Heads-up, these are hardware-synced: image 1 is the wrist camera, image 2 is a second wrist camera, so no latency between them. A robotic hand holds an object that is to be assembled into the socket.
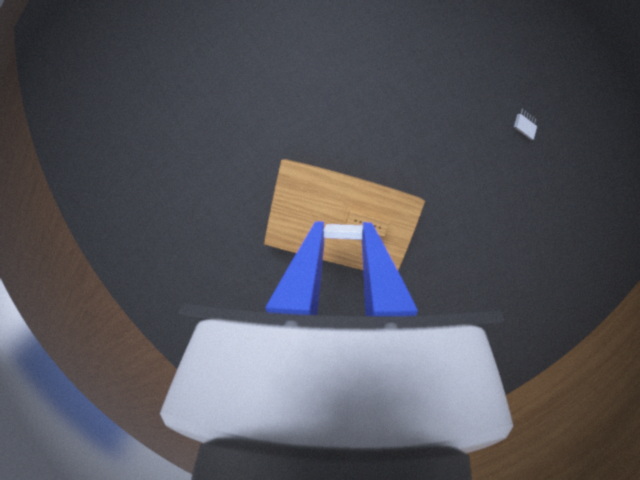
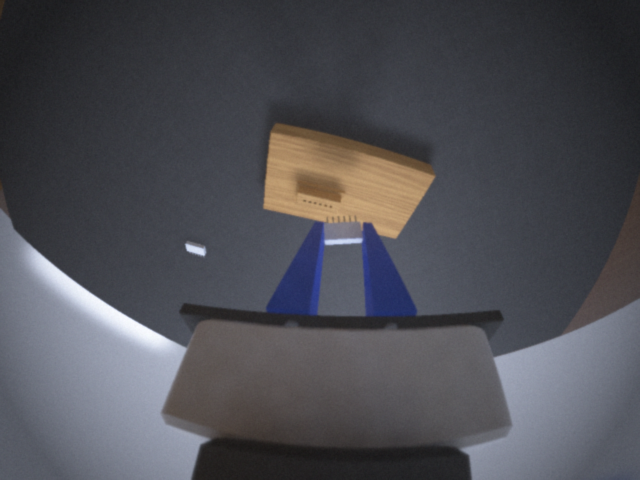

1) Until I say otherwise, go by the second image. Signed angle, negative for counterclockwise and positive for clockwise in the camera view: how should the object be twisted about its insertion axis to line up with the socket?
16°

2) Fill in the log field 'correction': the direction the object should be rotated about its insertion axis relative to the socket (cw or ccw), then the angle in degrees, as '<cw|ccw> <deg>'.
cw 16
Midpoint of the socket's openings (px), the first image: (367, 224)
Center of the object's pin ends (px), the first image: (345, 225)
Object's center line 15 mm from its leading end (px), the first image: (343, 232)
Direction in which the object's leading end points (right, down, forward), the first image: [0.18, -0.33, 0.93]
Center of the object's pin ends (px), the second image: (341, 216)
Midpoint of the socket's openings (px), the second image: (317, 203)
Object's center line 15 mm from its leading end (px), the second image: (343, 234)
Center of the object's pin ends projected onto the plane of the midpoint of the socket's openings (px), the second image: (341, 207)
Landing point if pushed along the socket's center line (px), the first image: (344, 221)

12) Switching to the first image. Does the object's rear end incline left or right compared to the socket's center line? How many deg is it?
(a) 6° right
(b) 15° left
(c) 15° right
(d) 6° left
d

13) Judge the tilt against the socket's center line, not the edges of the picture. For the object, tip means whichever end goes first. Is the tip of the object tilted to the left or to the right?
The tip is tilted to the right.
